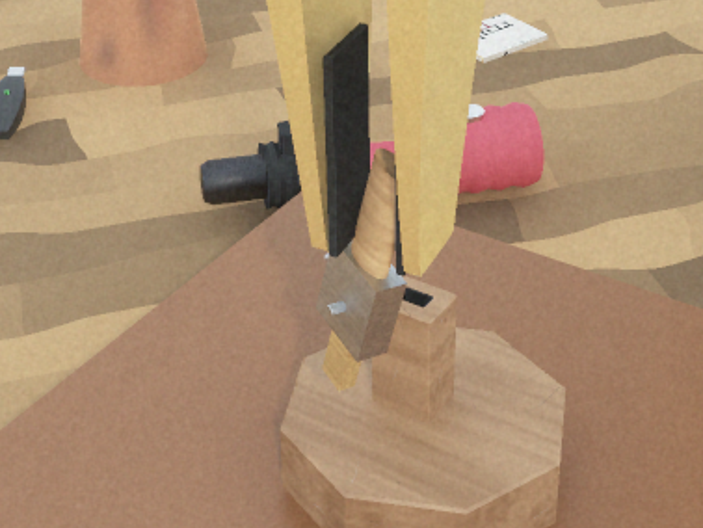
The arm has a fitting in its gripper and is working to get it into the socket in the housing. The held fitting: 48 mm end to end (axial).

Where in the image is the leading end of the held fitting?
[338, 377]

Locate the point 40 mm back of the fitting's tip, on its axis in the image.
[384, 205]

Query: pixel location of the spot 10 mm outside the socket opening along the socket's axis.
[414, 253]

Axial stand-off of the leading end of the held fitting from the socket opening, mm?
0.9 mm

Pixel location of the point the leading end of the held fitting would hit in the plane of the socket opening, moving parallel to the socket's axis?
[338, 381]

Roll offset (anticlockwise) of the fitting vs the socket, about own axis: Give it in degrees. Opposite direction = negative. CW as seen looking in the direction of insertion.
-25

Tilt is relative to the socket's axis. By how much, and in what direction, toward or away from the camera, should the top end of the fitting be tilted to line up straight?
7° away from the camera

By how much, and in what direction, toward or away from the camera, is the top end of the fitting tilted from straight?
7° toward the camera

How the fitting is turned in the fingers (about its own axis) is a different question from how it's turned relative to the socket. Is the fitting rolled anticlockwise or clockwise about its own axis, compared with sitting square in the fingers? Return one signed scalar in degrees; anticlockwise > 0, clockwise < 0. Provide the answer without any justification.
-32

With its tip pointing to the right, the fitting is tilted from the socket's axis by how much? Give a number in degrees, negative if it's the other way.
-11

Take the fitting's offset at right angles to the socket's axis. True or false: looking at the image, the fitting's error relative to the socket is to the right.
False

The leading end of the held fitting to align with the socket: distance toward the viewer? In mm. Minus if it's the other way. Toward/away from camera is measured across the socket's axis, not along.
-25.0
